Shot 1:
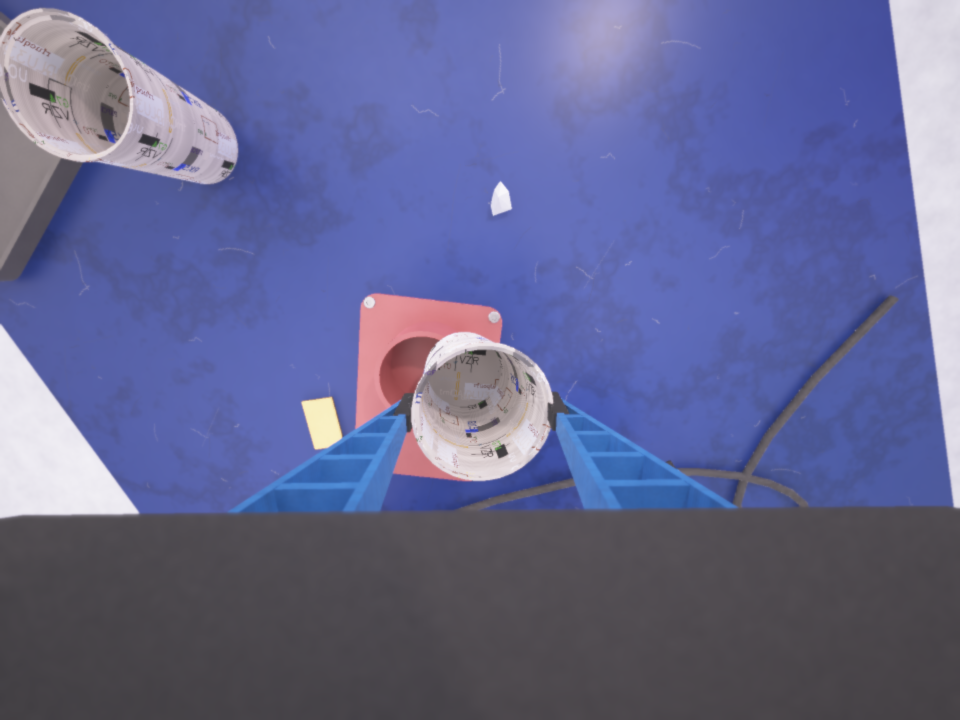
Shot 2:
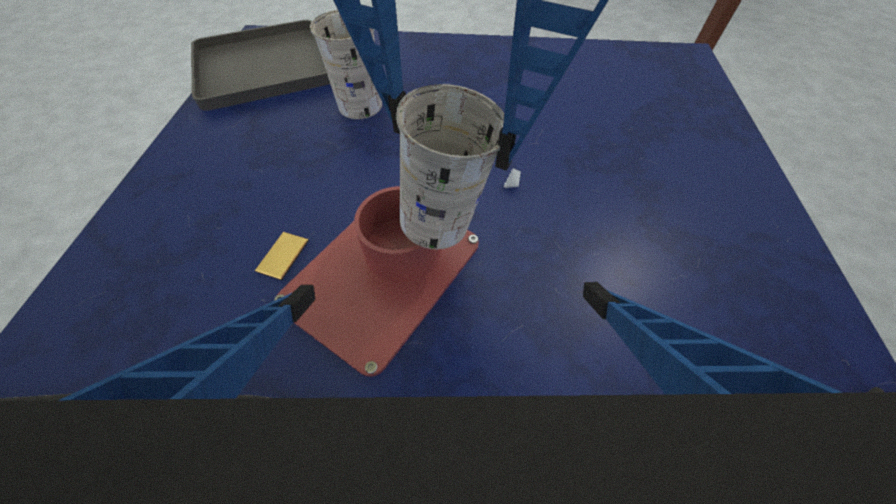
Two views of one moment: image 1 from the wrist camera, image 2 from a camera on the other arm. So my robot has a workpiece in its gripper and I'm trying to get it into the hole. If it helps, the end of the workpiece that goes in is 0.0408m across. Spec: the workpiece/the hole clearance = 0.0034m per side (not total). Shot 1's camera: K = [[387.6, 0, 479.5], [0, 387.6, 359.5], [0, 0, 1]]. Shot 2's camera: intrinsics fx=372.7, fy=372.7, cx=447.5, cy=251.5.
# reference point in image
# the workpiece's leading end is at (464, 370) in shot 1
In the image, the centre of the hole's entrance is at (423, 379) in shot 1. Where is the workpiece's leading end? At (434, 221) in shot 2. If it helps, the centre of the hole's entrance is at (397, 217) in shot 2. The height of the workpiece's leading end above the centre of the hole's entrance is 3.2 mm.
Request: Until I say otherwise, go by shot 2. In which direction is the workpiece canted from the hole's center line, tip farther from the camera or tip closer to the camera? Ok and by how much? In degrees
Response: Farther, 1°
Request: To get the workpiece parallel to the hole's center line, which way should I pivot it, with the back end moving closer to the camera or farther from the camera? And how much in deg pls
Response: Farther, 1°
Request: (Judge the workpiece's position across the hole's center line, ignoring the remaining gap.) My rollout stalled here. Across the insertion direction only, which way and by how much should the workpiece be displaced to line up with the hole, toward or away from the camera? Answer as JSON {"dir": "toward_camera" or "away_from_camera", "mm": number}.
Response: {"dir": "away_from_camera", "mm": 8.2}
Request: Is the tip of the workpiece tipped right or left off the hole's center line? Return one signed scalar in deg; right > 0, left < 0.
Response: -9
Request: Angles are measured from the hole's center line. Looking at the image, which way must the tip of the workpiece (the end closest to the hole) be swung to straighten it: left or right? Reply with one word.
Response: right
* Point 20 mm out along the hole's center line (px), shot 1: (417, 391)
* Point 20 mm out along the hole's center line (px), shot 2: (393, 195)
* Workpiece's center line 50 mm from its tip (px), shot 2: (446, 157)
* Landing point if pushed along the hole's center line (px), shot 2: (434, 224)
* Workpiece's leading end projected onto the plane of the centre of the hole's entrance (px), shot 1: (464, 368)
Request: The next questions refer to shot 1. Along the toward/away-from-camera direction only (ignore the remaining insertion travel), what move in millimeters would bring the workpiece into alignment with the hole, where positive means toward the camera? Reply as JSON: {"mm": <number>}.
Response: {"mm": -12.6}
